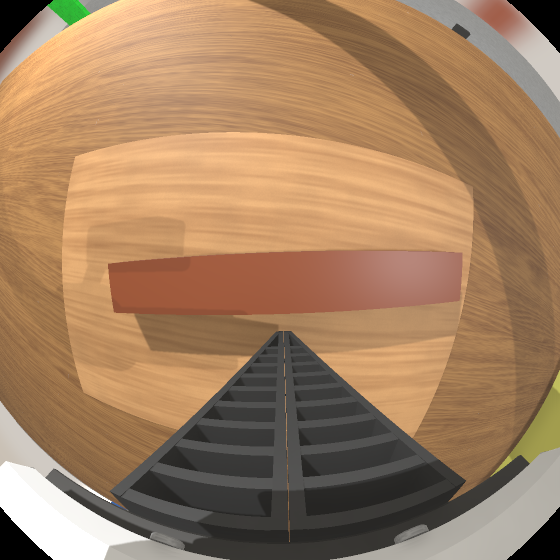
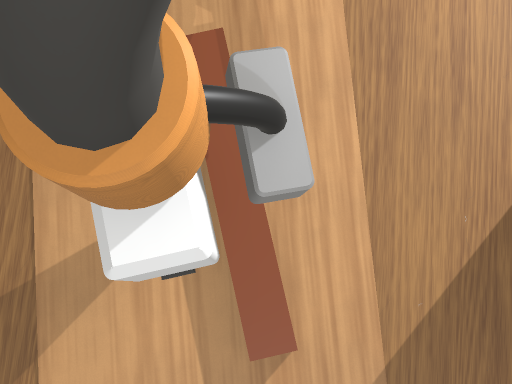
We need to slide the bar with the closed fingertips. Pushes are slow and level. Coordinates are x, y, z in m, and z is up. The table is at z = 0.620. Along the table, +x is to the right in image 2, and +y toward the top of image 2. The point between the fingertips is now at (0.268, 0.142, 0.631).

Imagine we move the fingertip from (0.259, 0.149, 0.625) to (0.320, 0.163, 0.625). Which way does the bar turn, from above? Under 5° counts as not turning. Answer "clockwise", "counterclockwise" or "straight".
clockwise
